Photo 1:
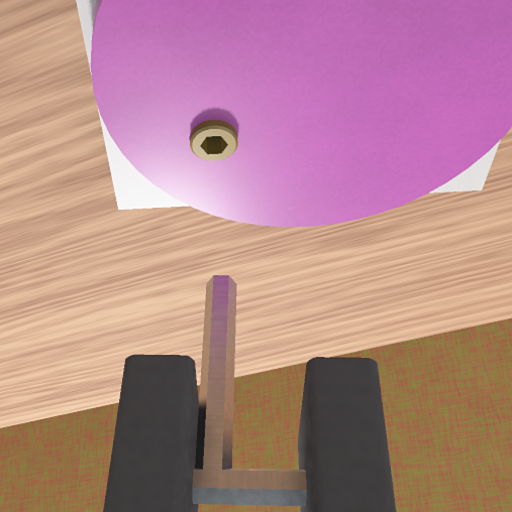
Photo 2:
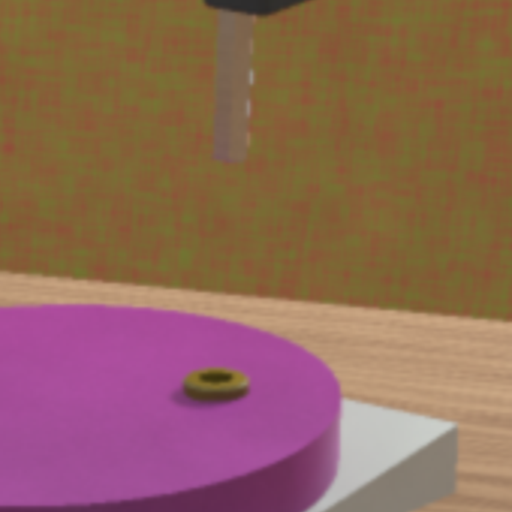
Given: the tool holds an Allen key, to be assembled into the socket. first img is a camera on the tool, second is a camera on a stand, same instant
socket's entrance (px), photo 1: (214, 145)
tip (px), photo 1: (221, 282)
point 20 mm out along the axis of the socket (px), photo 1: (219, 228)
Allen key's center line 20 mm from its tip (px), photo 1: (216, 390)
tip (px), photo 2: (230, 157)
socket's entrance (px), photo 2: (216, 377)
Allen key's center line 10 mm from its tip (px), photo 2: (233, 79)
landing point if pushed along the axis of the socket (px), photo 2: (228, 372)
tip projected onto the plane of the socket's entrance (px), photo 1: (213, 156)
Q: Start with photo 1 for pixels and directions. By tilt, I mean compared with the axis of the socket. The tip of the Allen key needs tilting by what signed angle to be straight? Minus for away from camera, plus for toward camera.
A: +4°
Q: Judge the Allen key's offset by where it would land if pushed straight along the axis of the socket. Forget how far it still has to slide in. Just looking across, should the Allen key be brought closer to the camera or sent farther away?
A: closer
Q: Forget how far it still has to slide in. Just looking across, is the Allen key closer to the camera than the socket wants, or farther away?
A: farther away
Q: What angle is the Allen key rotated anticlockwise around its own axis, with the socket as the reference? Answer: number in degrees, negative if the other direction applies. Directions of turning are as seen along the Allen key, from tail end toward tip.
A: 0
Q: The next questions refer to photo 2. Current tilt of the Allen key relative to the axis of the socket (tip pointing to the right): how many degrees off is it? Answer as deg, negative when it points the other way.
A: -2
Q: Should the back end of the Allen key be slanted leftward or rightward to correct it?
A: It should be slanted leftward.
